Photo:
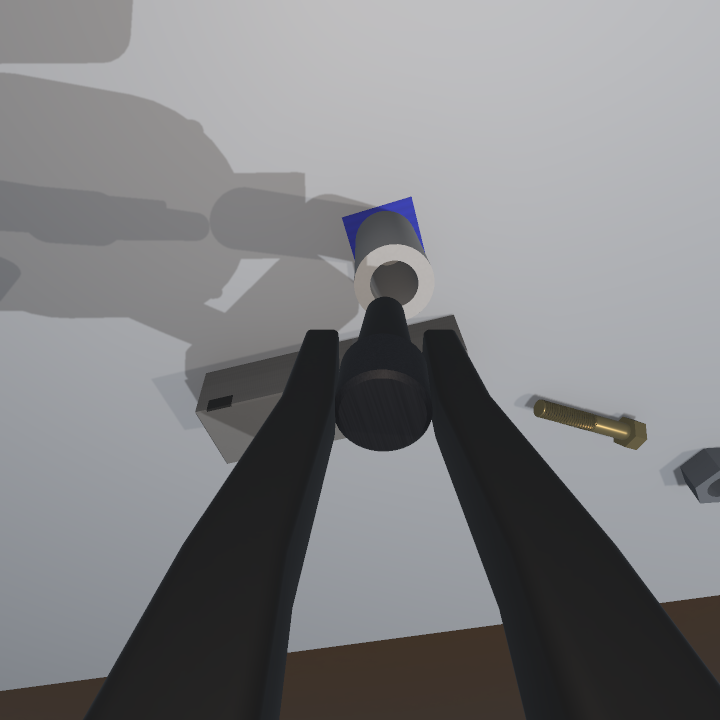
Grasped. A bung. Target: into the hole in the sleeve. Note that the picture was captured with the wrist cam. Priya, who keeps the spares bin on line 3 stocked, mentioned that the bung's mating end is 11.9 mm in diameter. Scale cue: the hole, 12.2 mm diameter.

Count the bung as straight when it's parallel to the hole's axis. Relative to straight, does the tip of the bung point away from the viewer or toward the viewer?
toward
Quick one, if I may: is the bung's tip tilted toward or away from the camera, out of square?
Toward
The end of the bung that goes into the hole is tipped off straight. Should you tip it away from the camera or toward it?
away
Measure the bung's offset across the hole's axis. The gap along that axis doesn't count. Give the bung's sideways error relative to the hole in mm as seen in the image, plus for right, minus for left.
-3.4 mm
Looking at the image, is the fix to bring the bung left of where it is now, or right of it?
The fix is to bring it right.
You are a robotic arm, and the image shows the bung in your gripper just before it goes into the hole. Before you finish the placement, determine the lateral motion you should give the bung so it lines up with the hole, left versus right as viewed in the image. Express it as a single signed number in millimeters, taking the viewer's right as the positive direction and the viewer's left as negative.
+3.4 mm
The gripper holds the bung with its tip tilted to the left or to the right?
The tip is tilted to the right.
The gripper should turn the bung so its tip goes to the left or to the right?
So the tip goes to the left.
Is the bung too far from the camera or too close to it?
Too far from the camera, by 3.4 mm.
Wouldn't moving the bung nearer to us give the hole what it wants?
Yes
